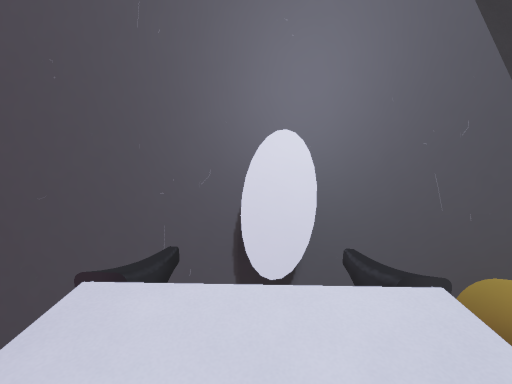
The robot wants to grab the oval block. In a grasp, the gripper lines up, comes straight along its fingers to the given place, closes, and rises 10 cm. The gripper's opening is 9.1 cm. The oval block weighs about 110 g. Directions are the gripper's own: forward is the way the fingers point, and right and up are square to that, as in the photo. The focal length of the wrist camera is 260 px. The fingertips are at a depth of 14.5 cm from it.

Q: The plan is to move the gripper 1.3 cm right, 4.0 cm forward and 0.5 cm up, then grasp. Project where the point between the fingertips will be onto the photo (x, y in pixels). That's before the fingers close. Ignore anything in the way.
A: [279, 222]

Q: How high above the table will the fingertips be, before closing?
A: 1.6 cm

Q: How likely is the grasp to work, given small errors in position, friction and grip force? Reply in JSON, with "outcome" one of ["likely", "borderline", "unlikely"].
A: {"outcome": "likely"}
